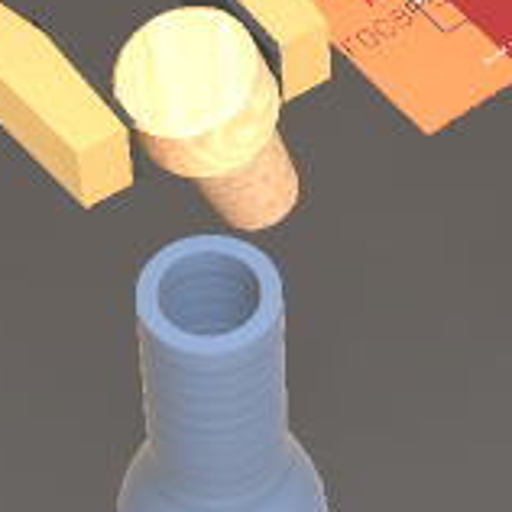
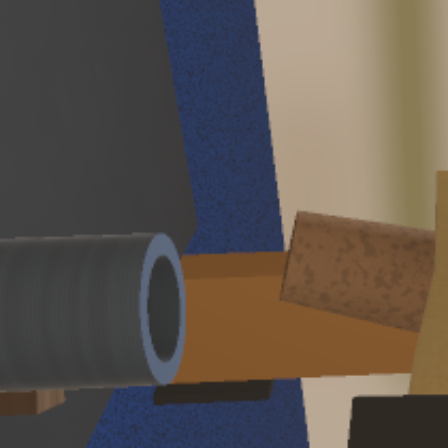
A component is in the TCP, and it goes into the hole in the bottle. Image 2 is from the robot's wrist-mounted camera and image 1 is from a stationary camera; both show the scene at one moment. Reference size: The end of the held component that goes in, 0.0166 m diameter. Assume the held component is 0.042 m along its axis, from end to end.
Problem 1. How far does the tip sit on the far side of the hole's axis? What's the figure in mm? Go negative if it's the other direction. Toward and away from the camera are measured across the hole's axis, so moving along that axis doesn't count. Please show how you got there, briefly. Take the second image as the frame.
The second image: tip at (288, 255), hole at (164, 308)
The first image: tip at (256, 190), hole at (208, 293)
Let g be the gap along the axis, d the offset away from the second image's camera, and s the offset downward in the second image
s ≈ -7.6 mm
In the second image it looks 18.3 mm out along the axis: 0.96 g + 0.29 d + 0.01 s = 18.3
In the first image it looks 16.3 mm out along the axis: 0.59 g - 0.8 d + 0.15 s = 16.3
Solving: g = 21.0 mm, d = -6.3 mm
So: -6.3
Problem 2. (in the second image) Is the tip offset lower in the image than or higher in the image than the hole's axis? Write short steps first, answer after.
Tip at (288, 255), hole at (164, 308)
Gap along the axis ≈ 21.1 mm
Pushed straight in, it lands at (150, 260)
Its miss has a component of 48.5 px toward the top of the picture
Scale that way ≈ 6.35 px/mm
Offset = 48.5 / 6.35 = 7.6 mm
So: higher
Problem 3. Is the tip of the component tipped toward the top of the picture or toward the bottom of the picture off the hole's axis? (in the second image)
up
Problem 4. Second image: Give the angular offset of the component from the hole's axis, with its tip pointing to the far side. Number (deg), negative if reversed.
-11
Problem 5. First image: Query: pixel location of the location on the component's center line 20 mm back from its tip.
(222, 134)
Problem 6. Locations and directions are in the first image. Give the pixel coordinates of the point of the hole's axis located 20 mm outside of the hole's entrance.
(204, 221)
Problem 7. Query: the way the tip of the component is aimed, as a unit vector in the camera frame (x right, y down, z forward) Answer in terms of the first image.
[0.29, 0.50, 0.81]
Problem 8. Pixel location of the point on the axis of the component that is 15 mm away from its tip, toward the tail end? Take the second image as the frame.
(383, 273)
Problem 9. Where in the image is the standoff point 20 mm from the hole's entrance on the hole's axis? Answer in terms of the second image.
(289, 303)
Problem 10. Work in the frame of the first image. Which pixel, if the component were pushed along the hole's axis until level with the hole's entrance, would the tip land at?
(259, 267)
